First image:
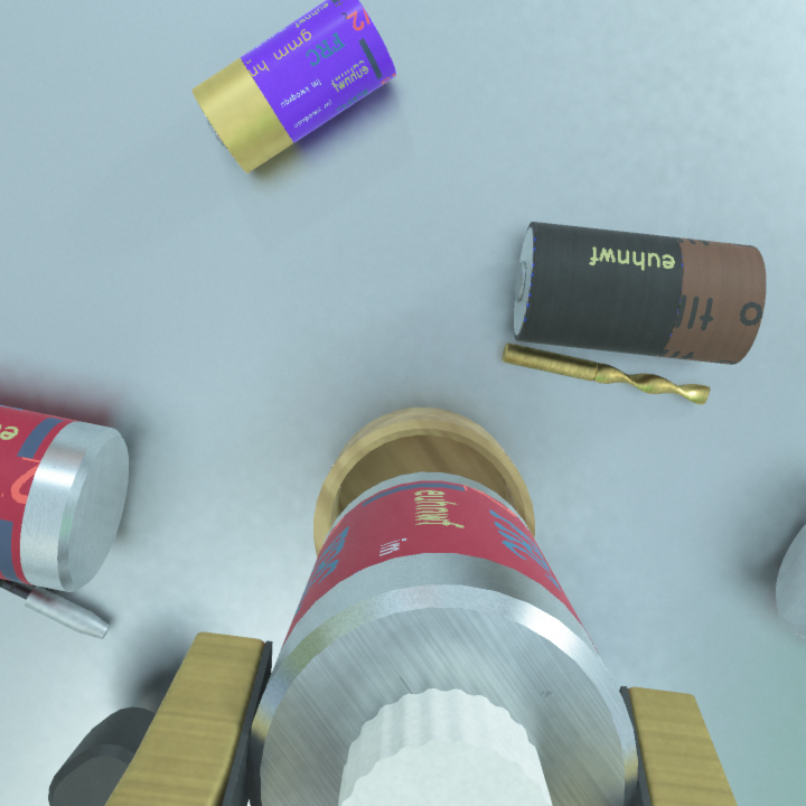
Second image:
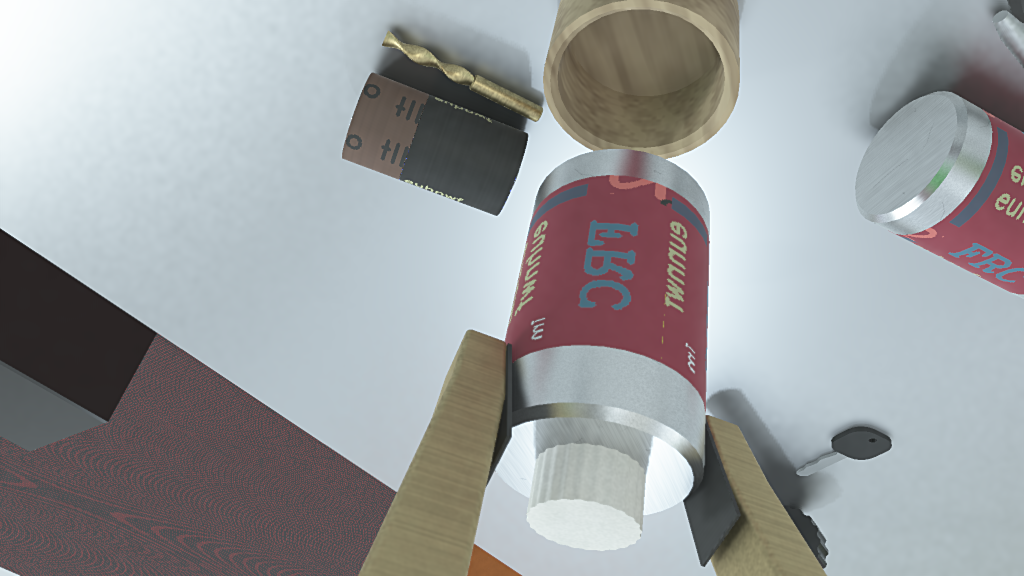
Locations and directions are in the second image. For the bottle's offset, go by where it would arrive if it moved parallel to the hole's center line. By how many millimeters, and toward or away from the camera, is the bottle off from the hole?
2 mm away from the camera.

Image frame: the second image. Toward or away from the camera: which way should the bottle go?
Toward the camera

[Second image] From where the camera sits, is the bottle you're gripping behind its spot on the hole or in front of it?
Behind

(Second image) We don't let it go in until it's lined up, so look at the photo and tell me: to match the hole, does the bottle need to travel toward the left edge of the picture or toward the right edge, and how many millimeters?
Toward the right edge, 1 mm
